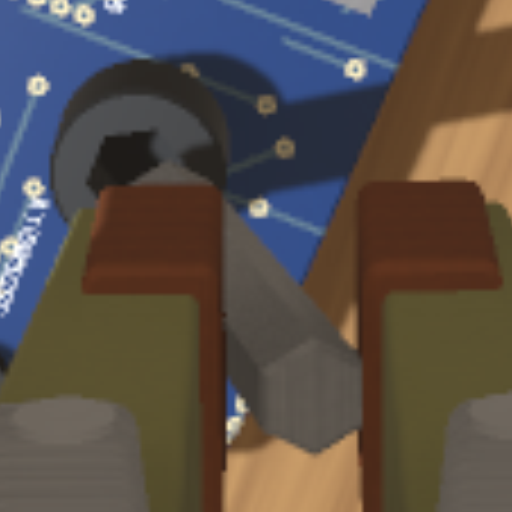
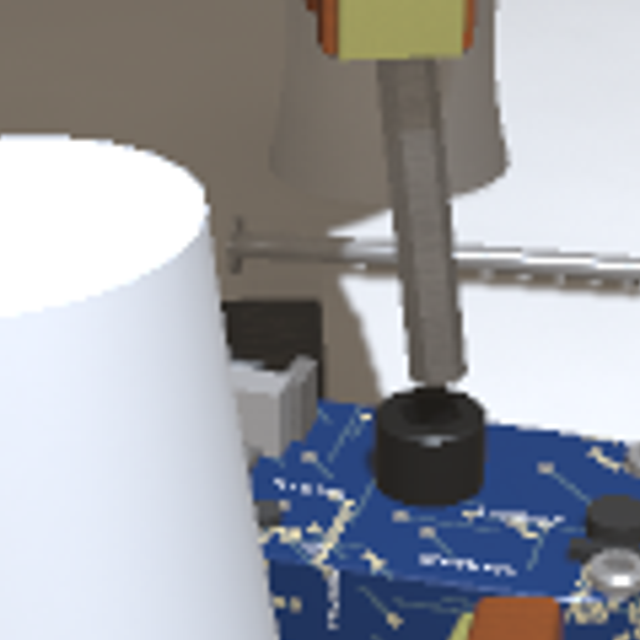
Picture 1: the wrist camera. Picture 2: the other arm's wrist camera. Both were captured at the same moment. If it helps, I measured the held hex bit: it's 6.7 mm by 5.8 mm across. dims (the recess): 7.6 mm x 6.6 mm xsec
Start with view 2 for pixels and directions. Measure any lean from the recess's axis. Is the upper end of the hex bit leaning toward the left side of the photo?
Yes

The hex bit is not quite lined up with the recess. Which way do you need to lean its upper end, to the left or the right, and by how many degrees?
To the right, 7°

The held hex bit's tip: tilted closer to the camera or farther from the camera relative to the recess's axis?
Closer

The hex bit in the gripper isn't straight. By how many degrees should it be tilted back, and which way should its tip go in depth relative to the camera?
10°, tip away from the camera

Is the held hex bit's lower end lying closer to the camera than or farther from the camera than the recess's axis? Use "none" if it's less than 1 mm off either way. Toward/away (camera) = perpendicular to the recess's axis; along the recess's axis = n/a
Farther

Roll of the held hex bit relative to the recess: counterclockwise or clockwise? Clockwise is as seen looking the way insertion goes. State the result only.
Counterclockwise

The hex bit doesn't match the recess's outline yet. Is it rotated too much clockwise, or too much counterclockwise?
It's rotated too much counterclockwise.
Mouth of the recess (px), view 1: (137, 176)
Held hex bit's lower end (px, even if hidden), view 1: (168, 204)
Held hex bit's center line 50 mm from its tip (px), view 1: (300, 378)
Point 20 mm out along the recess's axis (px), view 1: (123, 260)
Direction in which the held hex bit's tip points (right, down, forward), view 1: [-0.12, -0.27, 0.96]
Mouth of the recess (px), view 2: (430, 411)
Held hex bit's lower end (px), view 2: (439, 379)
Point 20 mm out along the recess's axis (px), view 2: (433, 254)
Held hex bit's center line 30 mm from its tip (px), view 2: (412, 126)
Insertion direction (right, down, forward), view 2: [-0.04, 0.77, 0.63]
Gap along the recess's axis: 2.8 mm
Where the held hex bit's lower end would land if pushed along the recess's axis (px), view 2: (438, 401)
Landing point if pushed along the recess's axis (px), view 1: (170, 193)

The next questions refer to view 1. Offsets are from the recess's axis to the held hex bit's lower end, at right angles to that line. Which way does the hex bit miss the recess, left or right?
right

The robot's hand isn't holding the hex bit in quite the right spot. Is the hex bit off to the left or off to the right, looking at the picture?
It's off to the right.

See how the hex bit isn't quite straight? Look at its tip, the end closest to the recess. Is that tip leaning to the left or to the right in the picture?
Left

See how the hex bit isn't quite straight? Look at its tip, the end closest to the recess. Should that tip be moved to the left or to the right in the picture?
Right
